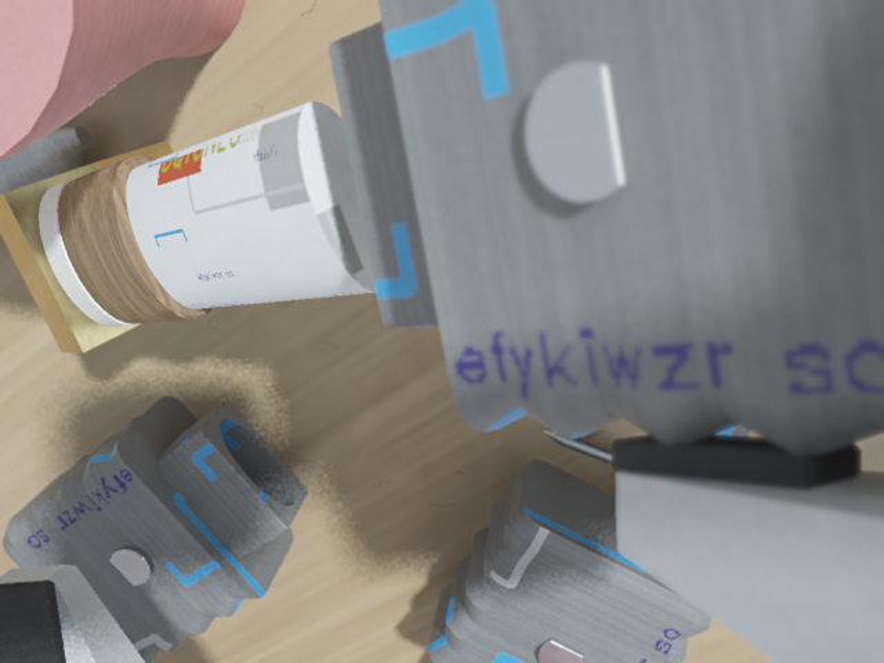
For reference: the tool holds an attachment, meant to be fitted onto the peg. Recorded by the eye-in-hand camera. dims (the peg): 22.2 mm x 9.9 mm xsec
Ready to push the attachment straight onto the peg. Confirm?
No. Twist the attachment 12 degrees counterclockwise, as seen from its back end. Then slide it straight on.
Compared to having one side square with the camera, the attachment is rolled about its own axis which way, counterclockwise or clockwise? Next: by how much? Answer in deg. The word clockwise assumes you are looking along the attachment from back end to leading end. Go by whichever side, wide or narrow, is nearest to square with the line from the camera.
clockwise, 3 degrees
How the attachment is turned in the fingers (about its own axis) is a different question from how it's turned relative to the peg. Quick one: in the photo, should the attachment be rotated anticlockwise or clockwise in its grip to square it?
It should be rotated clockwise in its grip.
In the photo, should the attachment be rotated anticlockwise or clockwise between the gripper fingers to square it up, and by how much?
It should be rotated 15° clockwise between the fingers.
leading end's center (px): (411,180)
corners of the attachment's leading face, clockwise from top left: (324,41), (438,42), (484,297), (381,330)
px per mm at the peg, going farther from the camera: 6.9
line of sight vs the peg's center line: 40 degrees
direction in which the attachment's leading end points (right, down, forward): [-0.71, 0.02, 0.71]
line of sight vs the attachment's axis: 44 degrees
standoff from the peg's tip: 10.1 mm
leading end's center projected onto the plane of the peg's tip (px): (349,195)
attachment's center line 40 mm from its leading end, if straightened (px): (806,90)
